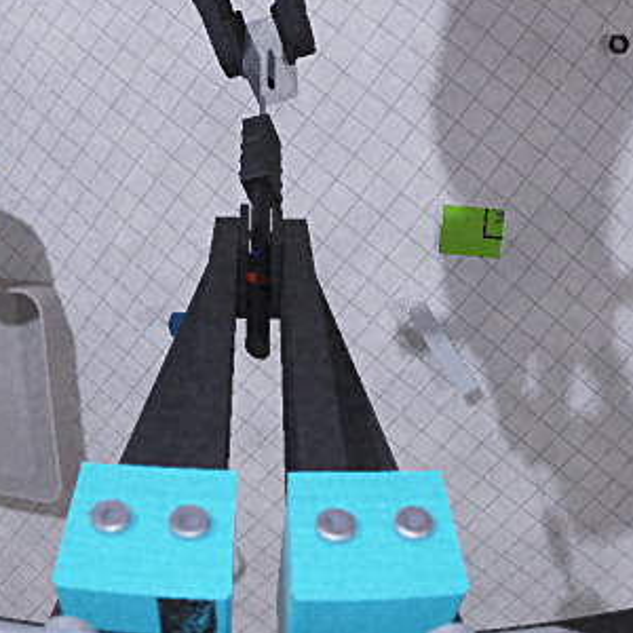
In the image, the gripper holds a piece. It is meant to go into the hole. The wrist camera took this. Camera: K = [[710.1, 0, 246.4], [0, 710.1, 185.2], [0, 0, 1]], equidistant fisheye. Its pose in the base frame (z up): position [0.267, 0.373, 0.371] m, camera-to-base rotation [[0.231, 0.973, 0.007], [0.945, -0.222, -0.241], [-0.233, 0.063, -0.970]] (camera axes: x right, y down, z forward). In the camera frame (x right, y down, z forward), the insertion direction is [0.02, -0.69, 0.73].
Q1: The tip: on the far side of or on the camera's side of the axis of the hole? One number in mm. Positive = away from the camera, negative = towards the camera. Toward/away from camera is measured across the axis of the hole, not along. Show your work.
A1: Tip at (262, 99), hole at (270, 83)
Gap along the axis ≈ 2.5 mm
Pushed straight in, it lands at (263, 93)
Its miss has a component of 10.2 px away from the camera
Scale that way ≈ 3.15 px/mm
Offset = 10.2 / 3.15 = 3.2 mm
Final answer: 3.2
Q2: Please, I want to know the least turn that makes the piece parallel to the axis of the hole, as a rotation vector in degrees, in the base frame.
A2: [0, 0, 0]
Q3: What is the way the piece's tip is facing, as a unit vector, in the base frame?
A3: [-0.66, 0.01, -0.75]
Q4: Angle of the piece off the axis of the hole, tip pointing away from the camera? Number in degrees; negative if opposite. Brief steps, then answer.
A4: Tip at (262, 99)
50 mm back along its center line: (259, 246)
If it were straight, that would be at (261, 245)
The difference has a component of 1.0 px away from the camera
At about 3.26 px/mm, that's 1.0 / 3.26 = 0.3 mm
Its tail end leans asin(0.3 / 50) = 0° that way
Final answer: 0
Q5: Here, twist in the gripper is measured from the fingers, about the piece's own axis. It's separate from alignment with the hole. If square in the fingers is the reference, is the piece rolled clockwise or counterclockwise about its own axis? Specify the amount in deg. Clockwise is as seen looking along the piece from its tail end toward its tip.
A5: Can't tell exactly from this view: probably between 11° clockwise and 32° counterclockwise. A closer look or another angle would help.
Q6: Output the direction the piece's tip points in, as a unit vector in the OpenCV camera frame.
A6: [0.03, -0.69, 0.72]
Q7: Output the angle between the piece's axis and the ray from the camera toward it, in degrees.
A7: 37
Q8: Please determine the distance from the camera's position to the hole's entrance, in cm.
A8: 18.2 cm
